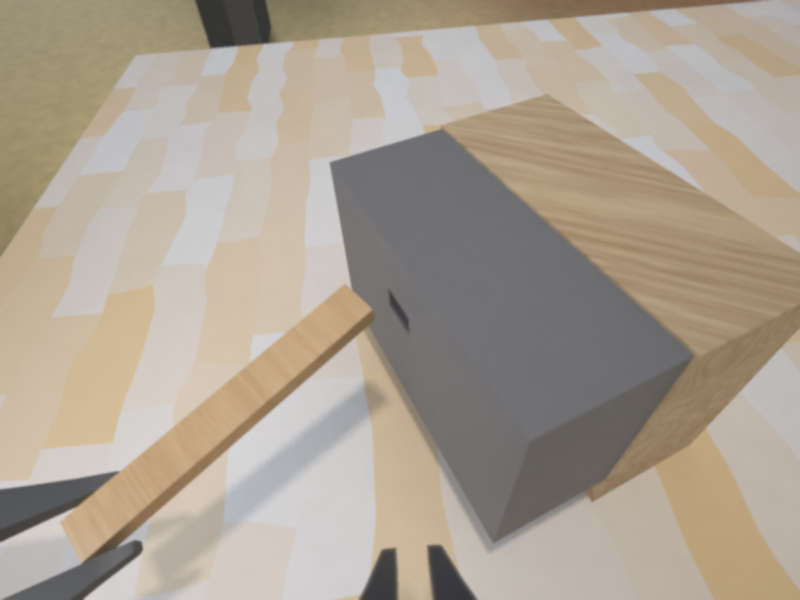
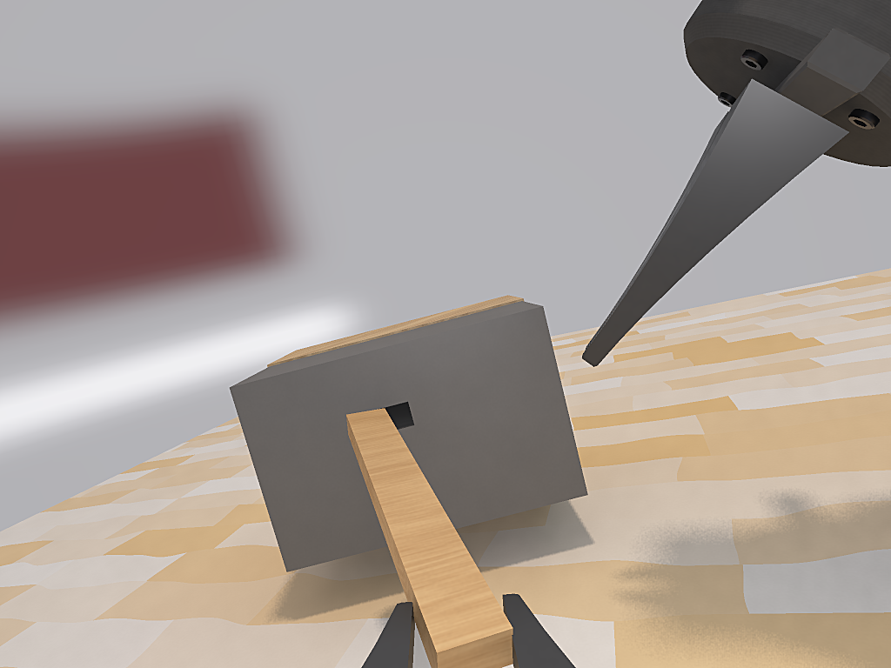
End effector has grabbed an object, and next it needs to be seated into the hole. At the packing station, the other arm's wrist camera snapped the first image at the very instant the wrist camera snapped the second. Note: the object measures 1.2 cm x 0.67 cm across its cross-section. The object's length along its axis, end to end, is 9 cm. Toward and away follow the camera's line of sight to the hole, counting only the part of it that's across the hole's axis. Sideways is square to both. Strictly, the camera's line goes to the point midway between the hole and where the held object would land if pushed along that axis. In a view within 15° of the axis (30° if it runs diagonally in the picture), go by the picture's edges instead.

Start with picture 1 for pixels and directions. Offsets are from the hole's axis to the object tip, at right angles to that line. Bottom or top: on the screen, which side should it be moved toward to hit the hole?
bottom

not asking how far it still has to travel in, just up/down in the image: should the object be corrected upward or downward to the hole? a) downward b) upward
a

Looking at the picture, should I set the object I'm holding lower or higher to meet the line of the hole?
lower

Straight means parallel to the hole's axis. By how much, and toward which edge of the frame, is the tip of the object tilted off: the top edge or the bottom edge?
19° toward the top edge

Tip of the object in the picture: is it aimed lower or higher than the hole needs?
higher

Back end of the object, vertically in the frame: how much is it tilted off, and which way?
19°, down

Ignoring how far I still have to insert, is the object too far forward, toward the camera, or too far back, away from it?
It's too far back.

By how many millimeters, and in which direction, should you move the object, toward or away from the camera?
1 mm toward the camera
